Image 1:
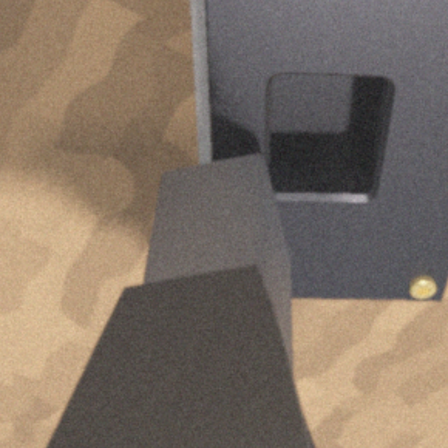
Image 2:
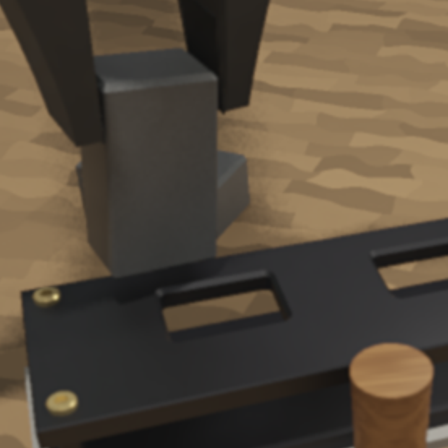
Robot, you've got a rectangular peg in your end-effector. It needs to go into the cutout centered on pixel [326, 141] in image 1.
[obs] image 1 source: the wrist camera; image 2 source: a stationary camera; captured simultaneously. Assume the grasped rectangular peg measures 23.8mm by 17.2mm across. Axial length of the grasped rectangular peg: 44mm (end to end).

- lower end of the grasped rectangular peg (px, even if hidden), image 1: (228, 214)
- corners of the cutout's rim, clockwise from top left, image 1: (272, 77), (390, 81), (371, 198), (268, 196)
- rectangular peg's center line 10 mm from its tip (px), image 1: (226, 251)
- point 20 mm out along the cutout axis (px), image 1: (337, 222)
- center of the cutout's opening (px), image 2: (222, 304)
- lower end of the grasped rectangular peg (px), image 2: (152, 253)
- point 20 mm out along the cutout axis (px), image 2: (214, 227)
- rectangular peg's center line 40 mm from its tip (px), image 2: (146, 82)
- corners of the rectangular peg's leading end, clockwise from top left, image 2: (93, 246), (184, 228), (211, 259), (117, 279)
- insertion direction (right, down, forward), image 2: [-0.04, 0.79, 0.61]
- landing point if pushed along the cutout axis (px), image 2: (155, 273)
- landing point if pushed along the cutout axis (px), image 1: (228, 193)
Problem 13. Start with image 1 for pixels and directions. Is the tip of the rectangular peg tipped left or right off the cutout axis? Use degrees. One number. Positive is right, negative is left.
1
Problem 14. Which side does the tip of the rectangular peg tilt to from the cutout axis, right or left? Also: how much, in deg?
right, 1°
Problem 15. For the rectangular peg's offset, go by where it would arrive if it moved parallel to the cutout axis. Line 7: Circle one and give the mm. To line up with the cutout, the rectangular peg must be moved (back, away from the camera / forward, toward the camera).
Forward, toward the camera, 10 mm
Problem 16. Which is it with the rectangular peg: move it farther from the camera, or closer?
Move it closer to the camera, 10 mm.
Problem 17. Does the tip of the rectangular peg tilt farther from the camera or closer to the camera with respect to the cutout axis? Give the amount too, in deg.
farther, 6°
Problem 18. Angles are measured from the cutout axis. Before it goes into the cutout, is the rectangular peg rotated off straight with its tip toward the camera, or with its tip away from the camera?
It's rotated with its tip away from the camera.
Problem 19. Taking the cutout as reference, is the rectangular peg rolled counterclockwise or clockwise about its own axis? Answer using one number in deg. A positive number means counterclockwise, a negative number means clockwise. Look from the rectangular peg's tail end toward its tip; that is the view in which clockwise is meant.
13
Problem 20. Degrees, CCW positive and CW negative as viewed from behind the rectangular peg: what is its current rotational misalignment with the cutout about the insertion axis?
13°
